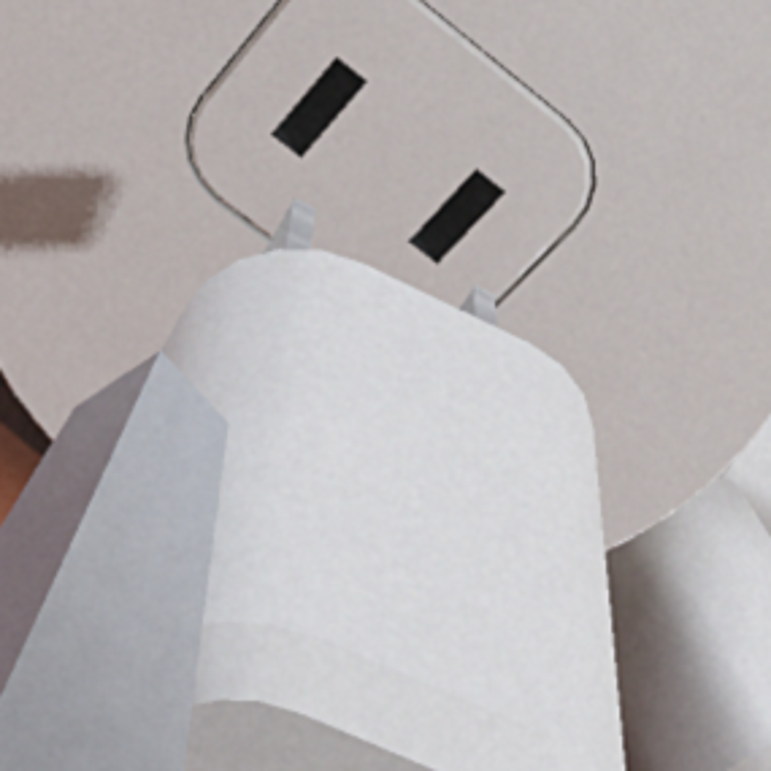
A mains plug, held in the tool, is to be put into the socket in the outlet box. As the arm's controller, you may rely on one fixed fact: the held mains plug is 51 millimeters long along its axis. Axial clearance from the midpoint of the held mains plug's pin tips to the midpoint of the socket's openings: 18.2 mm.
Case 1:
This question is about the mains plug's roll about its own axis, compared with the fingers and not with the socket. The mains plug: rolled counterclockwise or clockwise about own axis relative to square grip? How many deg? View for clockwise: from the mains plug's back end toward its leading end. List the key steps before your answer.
Across its leading end, its midline runs from [272, 235] to [470, 329]
Square in the fingers, that would run from [303, 201] to [438, 360]
So it's rolled about 25° counterclockwise
So: 25 degrees counterclockwise
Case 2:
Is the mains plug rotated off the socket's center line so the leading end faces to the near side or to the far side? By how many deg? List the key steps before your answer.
Leading end at [372, 282]
30 mm back along its center line: [347, 574]
If it were straight, that would be at [316, 552]
The difference has a component of 15.6 px to the far side
At about 16.07 px/mm, that's 15.6 / 16.07 = 1.0 mm
Its back end leans asin(1.0 / 30) = 2° that way, so its leading end points to the near side
So: 2 degrees to the near side
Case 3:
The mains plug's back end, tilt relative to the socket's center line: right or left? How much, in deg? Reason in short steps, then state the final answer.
Leading end at [372, 282]
30 mm back along its center line: [347, 574]
If it were straight, that would be at [316, 552]
The difference has a component of 35.4 px right
At about 19.8 px/mm, that's 35.4 / 19.8 = 1.8 mm
Its back end leans asin(1.8 / 30) = 3° that way, so its leading end points left
So: 3 degrees right
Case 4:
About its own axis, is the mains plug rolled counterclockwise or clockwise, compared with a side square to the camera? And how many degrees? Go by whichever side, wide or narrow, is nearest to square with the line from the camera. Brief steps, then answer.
Across its leading end, its midline runs from [272, 235] to [470, 329]
Square to the camera, that would run from [261, 273] to [484, 292]
So it's rolled about 23° clockwise
So: 23 degrees clockwise
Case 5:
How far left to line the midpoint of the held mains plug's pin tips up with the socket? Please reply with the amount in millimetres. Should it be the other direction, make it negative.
0.7
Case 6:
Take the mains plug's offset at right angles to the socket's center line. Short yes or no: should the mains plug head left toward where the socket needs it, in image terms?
Yes
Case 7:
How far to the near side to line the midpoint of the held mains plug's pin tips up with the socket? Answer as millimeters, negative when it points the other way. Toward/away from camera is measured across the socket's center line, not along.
0.2
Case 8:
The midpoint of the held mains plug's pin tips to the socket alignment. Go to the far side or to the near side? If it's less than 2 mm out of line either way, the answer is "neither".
neither
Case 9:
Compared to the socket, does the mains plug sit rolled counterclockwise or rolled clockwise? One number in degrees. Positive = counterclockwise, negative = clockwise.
11
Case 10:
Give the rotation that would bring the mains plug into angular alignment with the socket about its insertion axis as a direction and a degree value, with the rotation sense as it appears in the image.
clockwise 11 deg
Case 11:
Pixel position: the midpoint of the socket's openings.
[388, 163]
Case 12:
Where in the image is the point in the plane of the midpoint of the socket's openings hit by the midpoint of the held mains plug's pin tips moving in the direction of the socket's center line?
[396, 167]
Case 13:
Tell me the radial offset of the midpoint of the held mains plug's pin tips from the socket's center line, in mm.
0.7
